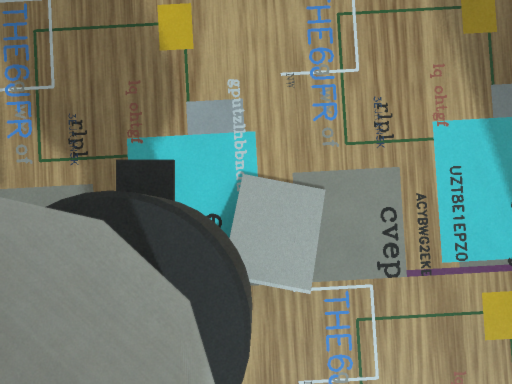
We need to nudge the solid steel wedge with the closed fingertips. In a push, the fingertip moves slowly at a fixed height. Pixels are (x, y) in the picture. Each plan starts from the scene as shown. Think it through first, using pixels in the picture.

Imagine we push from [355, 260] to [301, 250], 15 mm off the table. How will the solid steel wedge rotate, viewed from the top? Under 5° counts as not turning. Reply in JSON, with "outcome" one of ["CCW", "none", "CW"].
Center of mass: [272, 244]
The line of the push goes through the center of mass.
That leaves almost no lever to turn it.
Answer: {"outcome": "none"}

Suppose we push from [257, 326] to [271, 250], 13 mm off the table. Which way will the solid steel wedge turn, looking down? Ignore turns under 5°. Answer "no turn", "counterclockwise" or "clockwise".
Center of mass: [272, 244]
The line of the push goes through the center of mass.
That leaves almost no lever to turn it.
Answer: no turn
